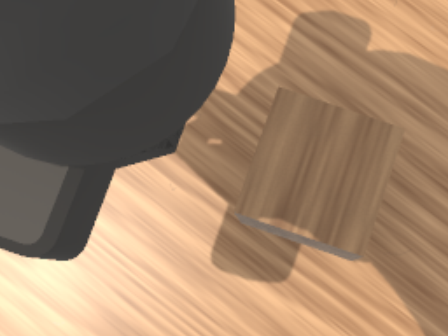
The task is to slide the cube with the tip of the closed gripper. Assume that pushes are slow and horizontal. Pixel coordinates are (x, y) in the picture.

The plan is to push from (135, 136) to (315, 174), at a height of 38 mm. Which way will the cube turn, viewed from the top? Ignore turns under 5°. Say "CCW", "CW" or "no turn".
no turn
